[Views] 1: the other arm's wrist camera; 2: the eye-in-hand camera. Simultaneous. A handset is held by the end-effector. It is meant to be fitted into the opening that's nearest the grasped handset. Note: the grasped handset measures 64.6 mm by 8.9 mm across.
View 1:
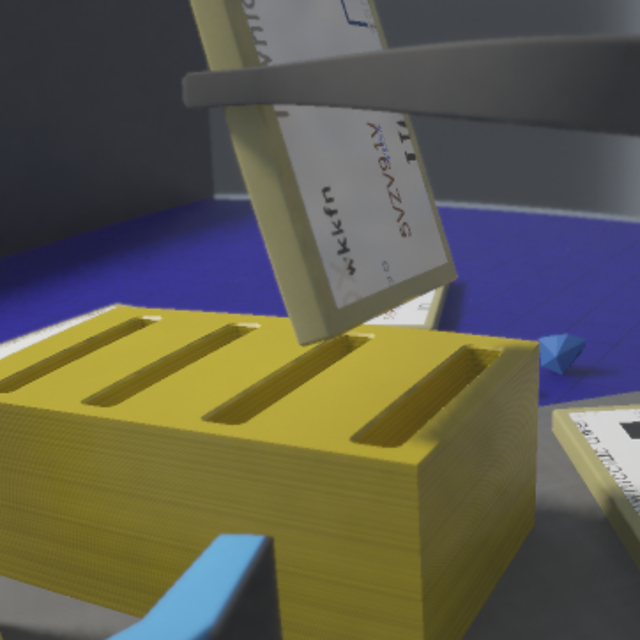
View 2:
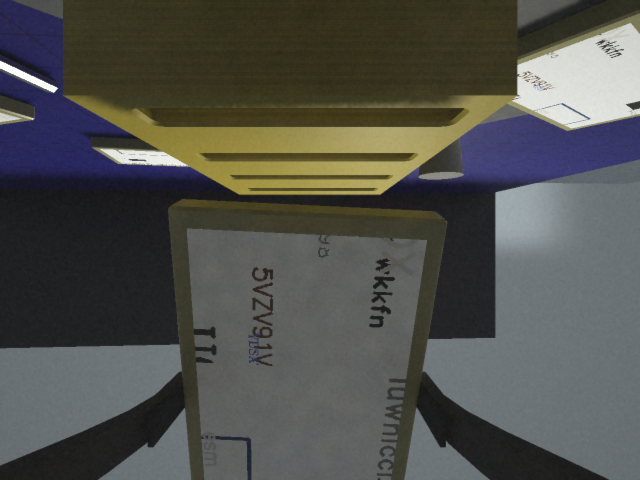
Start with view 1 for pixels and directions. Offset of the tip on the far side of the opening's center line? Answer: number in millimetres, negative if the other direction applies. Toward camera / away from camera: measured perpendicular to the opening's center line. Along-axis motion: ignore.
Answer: 3.3
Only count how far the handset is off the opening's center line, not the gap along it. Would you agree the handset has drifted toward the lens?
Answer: No
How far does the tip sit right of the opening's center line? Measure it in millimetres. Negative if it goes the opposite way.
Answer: -10.2
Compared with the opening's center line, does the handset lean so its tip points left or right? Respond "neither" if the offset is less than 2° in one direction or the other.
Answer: right
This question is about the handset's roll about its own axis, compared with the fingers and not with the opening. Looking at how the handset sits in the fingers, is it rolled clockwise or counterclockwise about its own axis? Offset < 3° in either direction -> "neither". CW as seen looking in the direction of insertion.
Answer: neither
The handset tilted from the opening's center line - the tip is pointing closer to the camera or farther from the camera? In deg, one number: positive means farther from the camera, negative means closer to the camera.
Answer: -10.4
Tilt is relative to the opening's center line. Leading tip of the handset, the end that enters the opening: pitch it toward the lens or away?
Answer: Away
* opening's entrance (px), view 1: (436, 388)
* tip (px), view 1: (388, 308)
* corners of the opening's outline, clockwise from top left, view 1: (349, 440), (467, 344), (504, 348), (396, 447)
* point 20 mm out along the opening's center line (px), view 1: (435, 302)
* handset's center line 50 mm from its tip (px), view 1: (322, 96)
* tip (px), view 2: (308, 208)
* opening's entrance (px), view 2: (301, 118)
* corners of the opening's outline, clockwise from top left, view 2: (132, 109), (468, 109), (449, 125), (155, 125)
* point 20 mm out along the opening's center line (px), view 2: (301, 213)
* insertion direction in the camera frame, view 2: [0.00, -1.00, 0.00]
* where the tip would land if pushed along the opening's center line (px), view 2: (308, 133)
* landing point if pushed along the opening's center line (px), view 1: (391, 384)
